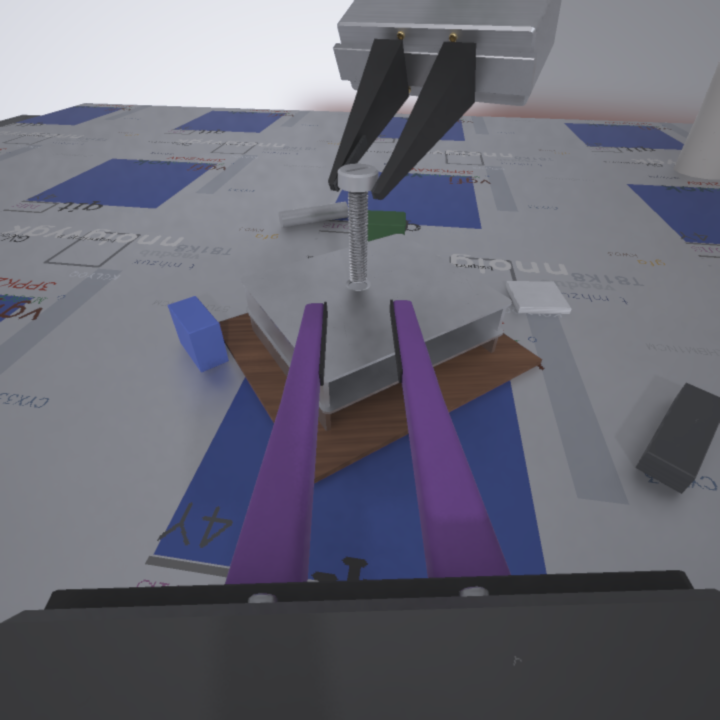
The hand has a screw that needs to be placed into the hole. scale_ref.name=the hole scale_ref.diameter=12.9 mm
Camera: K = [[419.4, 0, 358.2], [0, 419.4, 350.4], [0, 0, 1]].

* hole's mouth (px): [358, 284]
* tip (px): [358, 279]
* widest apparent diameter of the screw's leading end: 17 px
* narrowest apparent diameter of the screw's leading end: 9 px
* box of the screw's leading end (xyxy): [349, 274, 366, 283]
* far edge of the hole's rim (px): [358, 279]
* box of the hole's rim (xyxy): [348, 279, 367, 289]
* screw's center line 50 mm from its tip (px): [358, 204]
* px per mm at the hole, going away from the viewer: 0.8
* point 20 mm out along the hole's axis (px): [358, 257]
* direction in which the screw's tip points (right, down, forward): [0.00, 0.77, 0.64]
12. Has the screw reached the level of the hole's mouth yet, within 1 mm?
no
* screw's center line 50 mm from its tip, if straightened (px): [358, 204]
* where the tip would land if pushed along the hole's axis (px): [358, 284]
